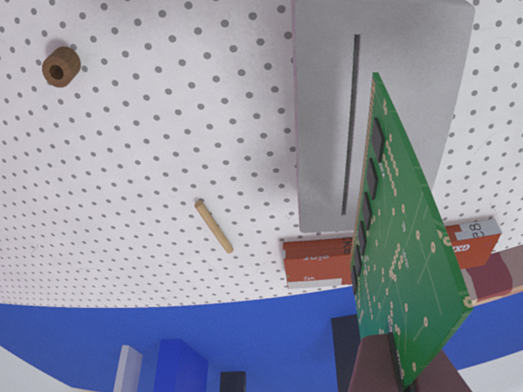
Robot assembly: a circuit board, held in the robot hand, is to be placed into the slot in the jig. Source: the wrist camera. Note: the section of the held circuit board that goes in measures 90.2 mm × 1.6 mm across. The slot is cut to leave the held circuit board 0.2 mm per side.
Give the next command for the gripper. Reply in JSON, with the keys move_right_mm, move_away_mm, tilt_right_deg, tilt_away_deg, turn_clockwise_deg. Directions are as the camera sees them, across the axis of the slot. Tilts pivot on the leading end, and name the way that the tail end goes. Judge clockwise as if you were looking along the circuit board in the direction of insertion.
{"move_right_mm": -0.1, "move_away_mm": 0.1, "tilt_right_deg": 0, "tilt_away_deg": 0, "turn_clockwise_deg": 0}
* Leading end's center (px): (361, 188)
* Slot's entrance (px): (350, 141)
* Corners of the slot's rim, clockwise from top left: (354, 39), (360, 39), (345, 212), (341, 213)
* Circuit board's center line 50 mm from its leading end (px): (390, 321)
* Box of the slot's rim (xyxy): [341, 39, 360, 213]
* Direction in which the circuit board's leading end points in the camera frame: [-0.03, -0.62, 0.78]
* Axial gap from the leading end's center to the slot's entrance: 26.7 mm
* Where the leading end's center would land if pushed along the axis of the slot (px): (350, 141)
